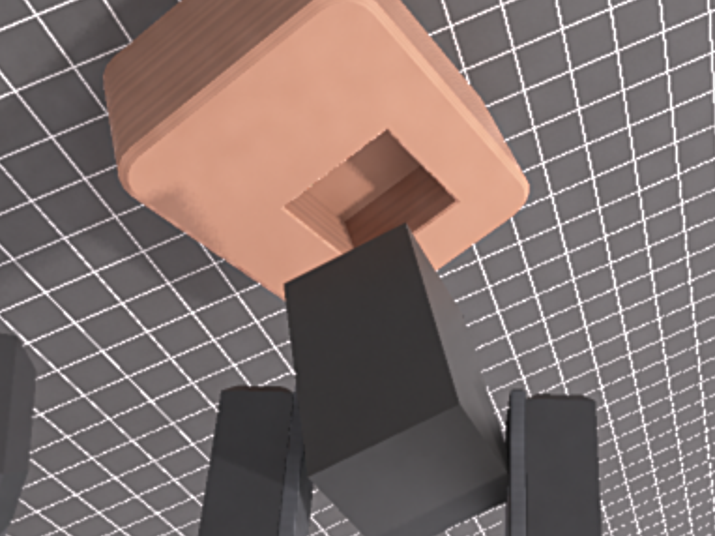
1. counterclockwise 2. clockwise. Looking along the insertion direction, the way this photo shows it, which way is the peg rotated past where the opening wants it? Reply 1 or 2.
2
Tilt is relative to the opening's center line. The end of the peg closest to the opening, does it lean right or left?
It leans right.
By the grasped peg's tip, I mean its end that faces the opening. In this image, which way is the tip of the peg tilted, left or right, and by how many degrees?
Right, 4.1 degrees
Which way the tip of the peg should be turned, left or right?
It should be turned to the left.
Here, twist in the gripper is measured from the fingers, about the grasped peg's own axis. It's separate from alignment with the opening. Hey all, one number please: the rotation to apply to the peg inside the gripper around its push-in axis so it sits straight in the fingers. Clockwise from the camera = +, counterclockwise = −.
25.9°
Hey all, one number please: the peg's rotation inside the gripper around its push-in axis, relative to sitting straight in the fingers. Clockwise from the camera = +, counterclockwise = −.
-25.9°
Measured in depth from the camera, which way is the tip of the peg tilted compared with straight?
Away from the camera
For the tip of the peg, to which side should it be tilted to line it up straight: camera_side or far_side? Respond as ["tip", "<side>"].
["tip", "camera_side"]
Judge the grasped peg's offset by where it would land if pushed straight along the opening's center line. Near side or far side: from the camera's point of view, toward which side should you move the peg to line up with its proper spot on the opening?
Far side
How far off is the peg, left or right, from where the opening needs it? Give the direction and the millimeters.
4.7 mm left
